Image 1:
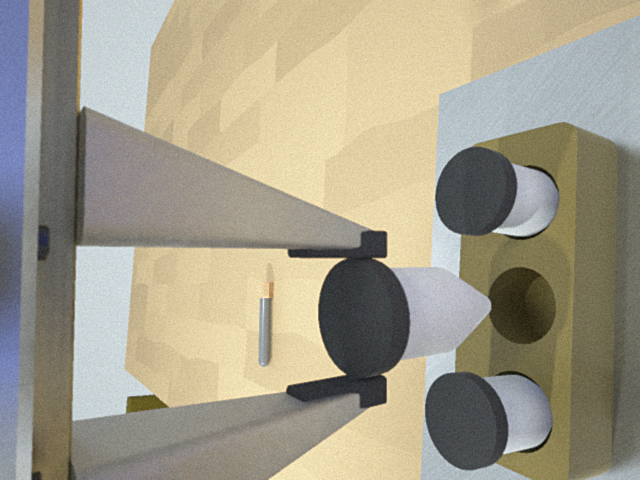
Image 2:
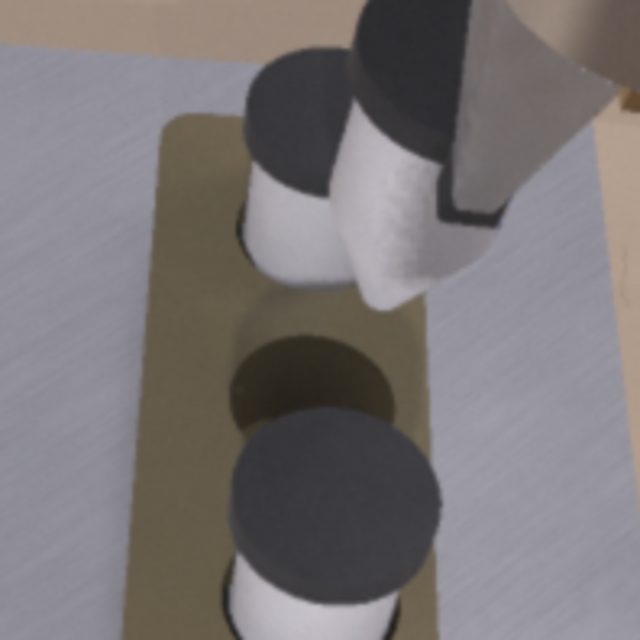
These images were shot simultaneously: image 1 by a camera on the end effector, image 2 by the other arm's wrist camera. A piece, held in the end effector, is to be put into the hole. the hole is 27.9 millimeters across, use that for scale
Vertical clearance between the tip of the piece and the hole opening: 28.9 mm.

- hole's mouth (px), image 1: (519, 305)
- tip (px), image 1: (482, 305)
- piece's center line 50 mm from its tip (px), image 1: (362, 316)
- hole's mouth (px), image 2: (312, 401)
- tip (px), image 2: (381, 293)
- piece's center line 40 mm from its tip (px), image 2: (445, 120)
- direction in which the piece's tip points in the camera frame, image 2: [-0.11, 0.49, 0.86]
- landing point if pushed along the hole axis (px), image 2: (354, 404)
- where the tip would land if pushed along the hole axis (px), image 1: (537, 306)
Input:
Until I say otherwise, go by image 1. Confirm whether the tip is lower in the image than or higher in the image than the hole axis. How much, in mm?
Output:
lower, 0.4 mm
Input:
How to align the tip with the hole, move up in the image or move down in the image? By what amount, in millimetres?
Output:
up, 0.4 mm
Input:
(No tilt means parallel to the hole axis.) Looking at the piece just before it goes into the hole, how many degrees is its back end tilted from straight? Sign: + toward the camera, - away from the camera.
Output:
+3°
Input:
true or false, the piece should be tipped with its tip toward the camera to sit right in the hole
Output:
true
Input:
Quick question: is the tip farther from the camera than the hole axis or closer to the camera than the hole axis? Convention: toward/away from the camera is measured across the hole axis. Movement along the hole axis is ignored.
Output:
closer
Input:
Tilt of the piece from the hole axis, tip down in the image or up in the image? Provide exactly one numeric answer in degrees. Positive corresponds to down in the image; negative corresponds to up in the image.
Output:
-4
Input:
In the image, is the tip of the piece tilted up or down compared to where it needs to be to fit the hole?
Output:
up
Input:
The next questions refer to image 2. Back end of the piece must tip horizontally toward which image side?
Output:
Left
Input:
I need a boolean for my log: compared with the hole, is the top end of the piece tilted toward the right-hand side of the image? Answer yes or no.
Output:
yes
